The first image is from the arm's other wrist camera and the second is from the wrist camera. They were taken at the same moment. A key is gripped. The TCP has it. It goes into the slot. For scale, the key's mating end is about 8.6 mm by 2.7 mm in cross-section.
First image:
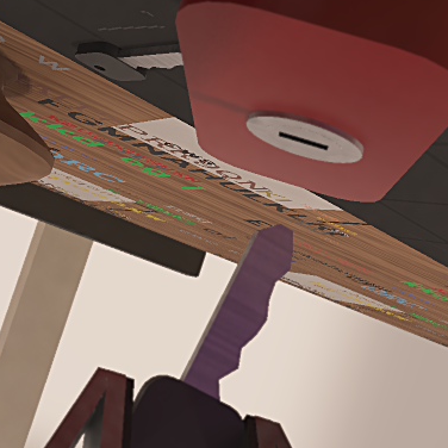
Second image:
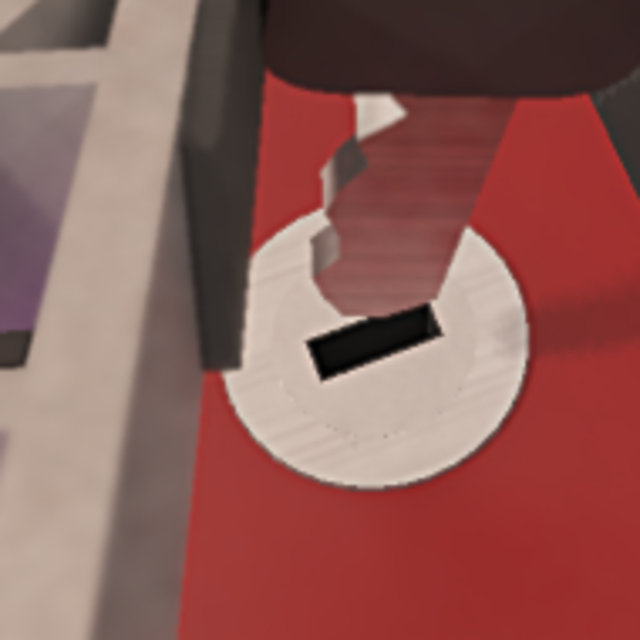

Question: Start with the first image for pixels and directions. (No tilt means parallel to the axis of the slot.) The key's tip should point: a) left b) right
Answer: a
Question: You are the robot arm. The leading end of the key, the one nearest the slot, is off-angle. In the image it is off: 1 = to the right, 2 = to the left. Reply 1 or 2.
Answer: 1
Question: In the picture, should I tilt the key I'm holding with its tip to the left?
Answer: Yes
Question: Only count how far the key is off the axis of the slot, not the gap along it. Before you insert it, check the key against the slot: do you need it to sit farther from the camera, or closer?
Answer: Farther
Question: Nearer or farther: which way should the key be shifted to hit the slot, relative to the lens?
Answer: Farther
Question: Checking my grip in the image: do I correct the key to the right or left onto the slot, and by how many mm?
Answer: Left, 1 mm
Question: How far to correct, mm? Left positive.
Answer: 1 mm
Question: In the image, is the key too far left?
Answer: No
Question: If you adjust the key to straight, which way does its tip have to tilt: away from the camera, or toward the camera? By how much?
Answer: Toward the camera, 4 degrees
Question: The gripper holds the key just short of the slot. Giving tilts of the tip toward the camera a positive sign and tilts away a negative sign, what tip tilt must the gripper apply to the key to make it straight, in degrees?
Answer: +4°
